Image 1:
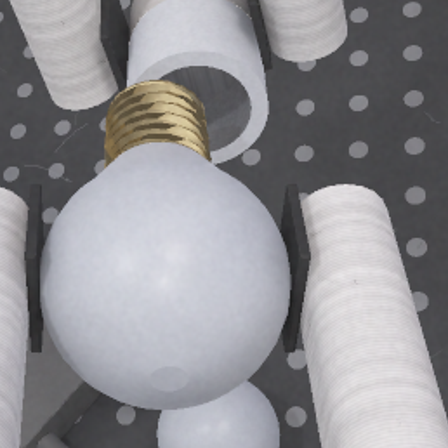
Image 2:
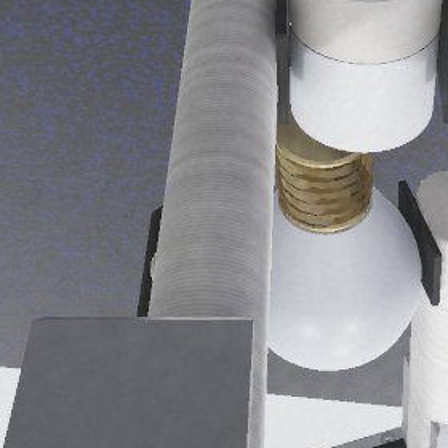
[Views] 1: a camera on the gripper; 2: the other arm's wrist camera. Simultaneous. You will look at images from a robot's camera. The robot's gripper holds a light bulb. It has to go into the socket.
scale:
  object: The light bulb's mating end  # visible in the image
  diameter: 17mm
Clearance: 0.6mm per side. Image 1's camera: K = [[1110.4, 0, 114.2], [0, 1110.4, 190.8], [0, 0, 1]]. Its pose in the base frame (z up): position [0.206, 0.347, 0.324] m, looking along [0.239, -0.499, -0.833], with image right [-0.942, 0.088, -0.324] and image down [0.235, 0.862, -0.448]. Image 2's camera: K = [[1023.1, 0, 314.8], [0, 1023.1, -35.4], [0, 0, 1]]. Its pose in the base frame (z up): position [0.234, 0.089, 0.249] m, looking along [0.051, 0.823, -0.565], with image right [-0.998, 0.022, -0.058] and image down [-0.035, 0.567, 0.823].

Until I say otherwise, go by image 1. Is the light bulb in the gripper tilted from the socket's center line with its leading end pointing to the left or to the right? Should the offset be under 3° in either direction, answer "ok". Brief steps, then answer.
Leading end at [155, 118]
50 mm back along its center line: [167, 348]
If it were straight, that would be at [153, 345]
The difference has a component of 14.4 px to the right
At about 7.63 px/mm, that's 14.4 / 7.63 = 1.9 mm
Its back end leans asin(1.9 / 50) = 2° that way, so its leading end points to the left
Answer: ok
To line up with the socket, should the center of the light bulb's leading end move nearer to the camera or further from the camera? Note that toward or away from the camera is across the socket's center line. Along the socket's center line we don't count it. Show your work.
Image 1: leading end at [155, 118], socket at [196, 111]
Image 2: leading end at [323, 127], socket at [361, 101]
Let g be the gap along the axis, d the offset away from image 1's camera, and s the offset to the right in image 1
s ≈ -6.9 mm
In image 1 it looks 1.0 mm out along the axis: 0.59 g + 0.81 d + 0.03 s = 1.0
In image 2 it looks 4.6 mm out along the axis: 0.74 g - 0.64 d - 0.19 s = 4.6
Solving: g = 3.5 mm, d = -1.1 mm
Answer: Further
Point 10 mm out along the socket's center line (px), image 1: [198, 147]
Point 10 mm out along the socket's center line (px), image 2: [360, 144]
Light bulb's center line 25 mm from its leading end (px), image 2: [327, 226]
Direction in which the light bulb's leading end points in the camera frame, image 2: [-0.03, -0.81, -0.58]
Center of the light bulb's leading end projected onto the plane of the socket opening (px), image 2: [323, 112]
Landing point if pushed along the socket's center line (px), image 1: [155, 106]
